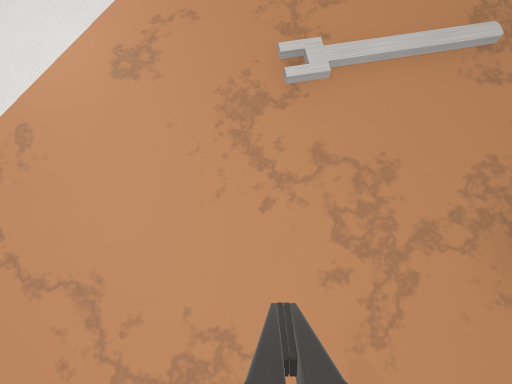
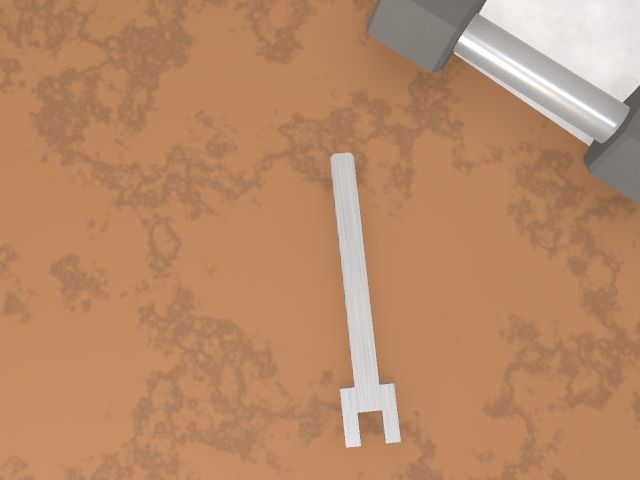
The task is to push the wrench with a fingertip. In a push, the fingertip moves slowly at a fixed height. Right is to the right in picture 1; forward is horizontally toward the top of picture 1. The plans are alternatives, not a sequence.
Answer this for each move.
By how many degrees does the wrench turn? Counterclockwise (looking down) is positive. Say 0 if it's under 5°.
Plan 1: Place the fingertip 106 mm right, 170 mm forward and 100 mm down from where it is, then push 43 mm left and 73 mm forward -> 38
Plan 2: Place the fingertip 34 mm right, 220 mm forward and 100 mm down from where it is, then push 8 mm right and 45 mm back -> 20
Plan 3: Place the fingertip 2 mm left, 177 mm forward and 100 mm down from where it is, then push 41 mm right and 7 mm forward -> 0
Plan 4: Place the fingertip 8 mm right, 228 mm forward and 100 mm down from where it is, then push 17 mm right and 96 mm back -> 36
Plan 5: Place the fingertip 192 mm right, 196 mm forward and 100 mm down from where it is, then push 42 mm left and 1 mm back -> 0
